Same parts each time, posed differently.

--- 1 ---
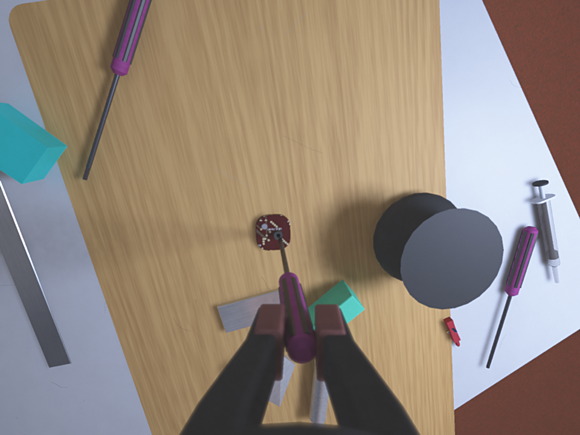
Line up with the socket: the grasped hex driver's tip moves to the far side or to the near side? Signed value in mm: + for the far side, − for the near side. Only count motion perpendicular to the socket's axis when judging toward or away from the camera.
0.1

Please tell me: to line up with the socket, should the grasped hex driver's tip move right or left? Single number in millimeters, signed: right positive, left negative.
-1.0

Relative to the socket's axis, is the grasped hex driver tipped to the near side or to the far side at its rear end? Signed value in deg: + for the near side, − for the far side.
2.4

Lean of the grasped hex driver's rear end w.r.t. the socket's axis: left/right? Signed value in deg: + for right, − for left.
-0.7

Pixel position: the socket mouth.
[278, 235]

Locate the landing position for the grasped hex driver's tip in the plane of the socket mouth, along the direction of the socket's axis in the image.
[279, 235]

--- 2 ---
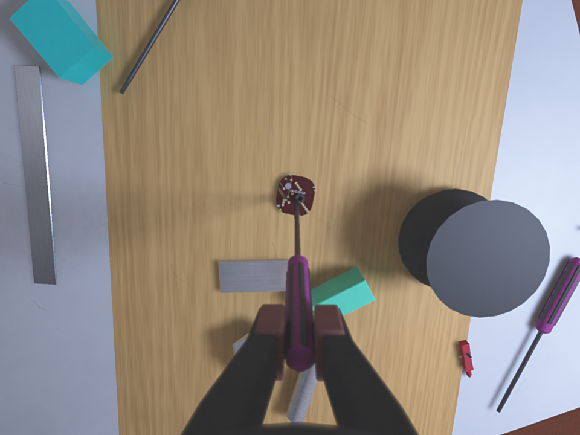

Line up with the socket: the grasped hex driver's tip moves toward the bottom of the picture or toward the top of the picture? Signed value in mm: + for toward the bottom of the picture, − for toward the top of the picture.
-1.1

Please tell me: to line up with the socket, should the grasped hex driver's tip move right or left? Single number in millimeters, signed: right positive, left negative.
3.0

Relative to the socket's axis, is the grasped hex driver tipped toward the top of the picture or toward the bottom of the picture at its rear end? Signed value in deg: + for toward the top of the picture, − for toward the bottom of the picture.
-16.1

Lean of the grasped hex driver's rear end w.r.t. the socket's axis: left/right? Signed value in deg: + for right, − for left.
-0.2

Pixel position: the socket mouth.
[300, 198]

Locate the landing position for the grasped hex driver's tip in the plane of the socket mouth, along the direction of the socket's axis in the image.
[296, 200]
